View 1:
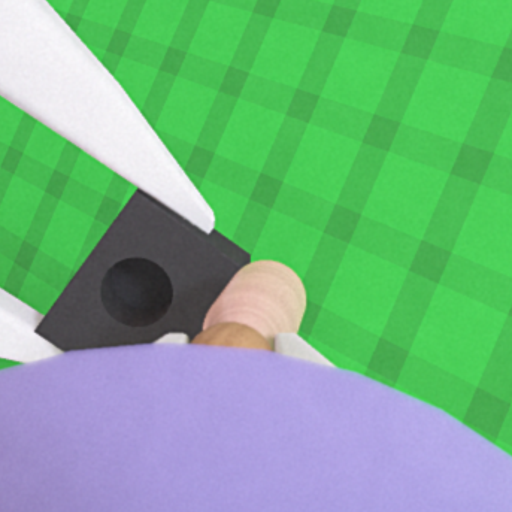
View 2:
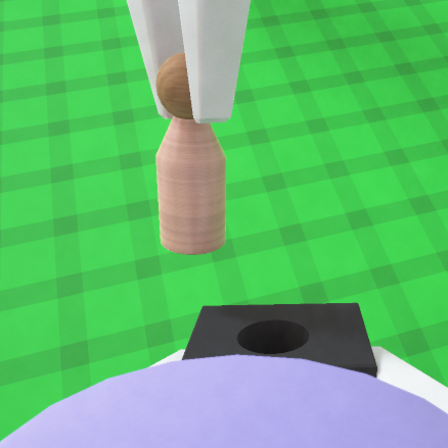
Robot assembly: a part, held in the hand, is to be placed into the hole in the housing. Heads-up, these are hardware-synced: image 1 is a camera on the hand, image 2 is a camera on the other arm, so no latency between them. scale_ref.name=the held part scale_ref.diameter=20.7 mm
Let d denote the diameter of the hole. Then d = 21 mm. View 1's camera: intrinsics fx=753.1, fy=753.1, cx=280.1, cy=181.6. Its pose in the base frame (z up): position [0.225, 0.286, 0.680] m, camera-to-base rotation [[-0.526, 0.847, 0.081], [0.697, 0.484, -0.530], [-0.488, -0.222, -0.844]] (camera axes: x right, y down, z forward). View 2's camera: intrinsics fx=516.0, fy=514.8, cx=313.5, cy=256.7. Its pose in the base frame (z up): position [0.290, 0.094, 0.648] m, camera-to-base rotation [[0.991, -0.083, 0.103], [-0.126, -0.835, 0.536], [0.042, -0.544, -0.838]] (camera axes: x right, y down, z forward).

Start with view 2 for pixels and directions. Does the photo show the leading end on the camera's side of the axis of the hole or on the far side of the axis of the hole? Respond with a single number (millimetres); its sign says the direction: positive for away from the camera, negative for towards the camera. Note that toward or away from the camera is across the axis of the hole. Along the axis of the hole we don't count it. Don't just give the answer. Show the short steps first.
View 2: leading end at [193, 241], hole at [273, 335]
View 1: leading end at [267, 298], hole at [136, 292]
Let g be the gap along the axis, d the offset away from view 2's camera, and s the offset to the right in view 2
s ≈ -22.4 mm
In view 2 it looks 31.7 mm out along the axis: 0.88 g + 0.46 d + 0.04 s = 31.7
In view 1 it looks 30.5 mm across the axis (right is positive): 1.0 d + 0.01 s = 30.5
Solving: g = 21.0 mm, d = 30.7 mm
Answer: +30.7
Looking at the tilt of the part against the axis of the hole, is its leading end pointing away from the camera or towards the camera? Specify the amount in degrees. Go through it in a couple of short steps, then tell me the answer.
If it were straight, the part would be seen about 73° from end-on
It's seen about 65° from end-on
Its tail end leans 73 - 65 = 8° towards the camera, so its leading end points away from the camera
Answer: 8° away
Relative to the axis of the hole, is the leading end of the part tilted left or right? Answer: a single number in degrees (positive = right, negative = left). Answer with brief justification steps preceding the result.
Leading end at [193, 241]
30 mm back along its center line: [191, 151]
If it were straight, that would be at [185, 148]
The difference has a component of 6.3 px right
At about 3.38 px/mm, that's 6.3 / 3.38 = 1.9 mm
Its tail end leans asin(1.9 / 30) = 4° that way, so its leading end points left
Answer: -4
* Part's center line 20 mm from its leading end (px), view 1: [254, 322]
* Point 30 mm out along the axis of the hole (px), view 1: [116, 328]
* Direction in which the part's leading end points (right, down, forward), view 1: [0.14, -0.14, 0.98]
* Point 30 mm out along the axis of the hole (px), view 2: [270, 237]
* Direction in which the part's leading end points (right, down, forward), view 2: [-0.08, 0.89, 0.45]
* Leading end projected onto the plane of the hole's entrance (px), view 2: [198, 299]
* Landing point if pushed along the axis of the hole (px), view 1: [266, 276]
